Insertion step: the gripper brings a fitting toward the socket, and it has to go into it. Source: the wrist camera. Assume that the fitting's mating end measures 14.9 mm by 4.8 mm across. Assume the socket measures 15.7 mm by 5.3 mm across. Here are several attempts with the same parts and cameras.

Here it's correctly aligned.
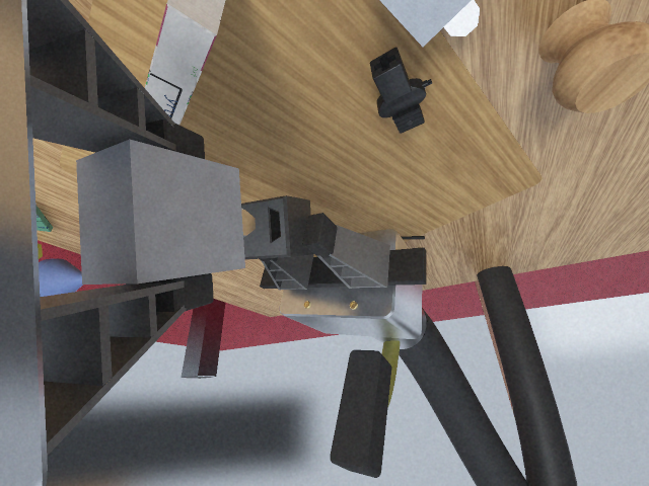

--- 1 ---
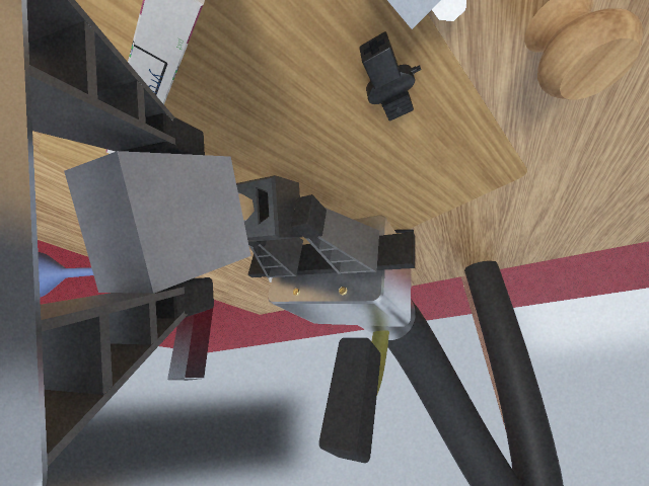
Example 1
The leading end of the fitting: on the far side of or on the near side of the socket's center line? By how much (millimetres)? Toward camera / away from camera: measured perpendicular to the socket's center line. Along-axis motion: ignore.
2.8 mm to the near side

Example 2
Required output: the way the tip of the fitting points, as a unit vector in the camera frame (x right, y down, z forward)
[0.44, -0.20, 0.88]
